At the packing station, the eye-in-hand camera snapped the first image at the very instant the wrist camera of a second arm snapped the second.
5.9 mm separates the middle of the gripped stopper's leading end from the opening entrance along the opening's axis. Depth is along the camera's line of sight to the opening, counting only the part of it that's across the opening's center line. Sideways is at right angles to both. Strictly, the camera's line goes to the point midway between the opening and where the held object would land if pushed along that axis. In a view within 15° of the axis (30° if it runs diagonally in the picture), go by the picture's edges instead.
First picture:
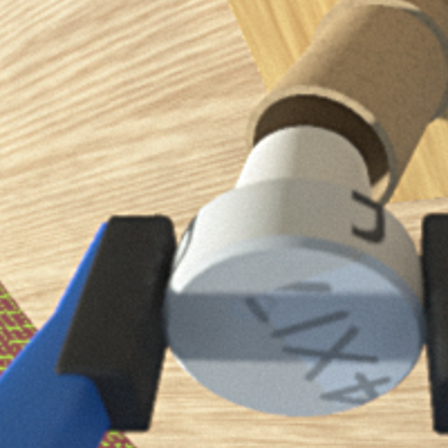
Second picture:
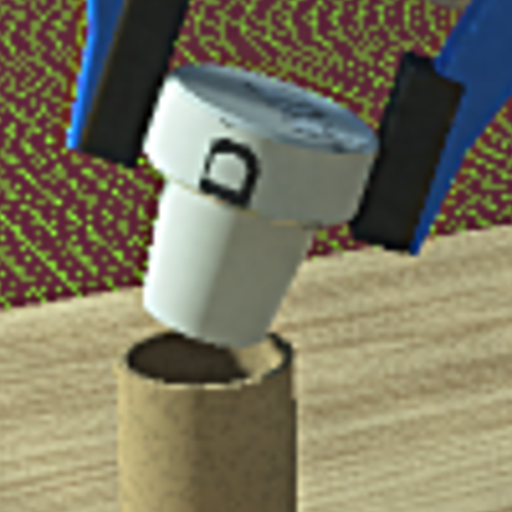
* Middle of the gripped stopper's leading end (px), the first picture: (306, 178)
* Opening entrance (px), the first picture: (319, 158)
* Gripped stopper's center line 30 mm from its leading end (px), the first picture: (294, 316)
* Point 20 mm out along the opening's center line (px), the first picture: (269, 232)
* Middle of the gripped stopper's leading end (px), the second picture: (204, 317)
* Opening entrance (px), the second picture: (205, 355)
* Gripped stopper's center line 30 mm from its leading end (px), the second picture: (265, 131)
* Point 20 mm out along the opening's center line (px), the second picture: (202, 225)
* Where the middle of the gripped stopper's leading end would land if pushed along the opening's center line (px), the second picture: (205, 355)
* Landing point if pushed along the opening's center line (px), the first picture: (319, 158)
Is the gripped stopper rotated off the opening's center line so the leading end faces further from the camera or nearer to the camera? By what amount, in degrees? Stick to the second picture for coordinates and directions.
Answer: Further, 1.2 deg
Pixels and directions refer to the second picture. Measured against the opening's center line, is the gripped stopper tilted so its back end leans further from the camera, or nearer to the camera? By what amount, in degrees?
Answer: Nearer, 1.2 deg
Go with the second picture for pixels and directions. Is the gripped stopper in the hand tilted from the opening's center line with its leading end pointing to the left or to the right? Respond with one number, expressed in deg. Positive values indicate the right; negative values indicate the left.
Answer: -19.0
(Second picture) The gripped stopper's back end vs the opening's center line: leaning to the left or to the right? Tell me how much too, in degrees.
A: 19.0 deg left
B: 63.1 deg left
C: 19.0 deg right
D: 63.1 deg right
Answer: C
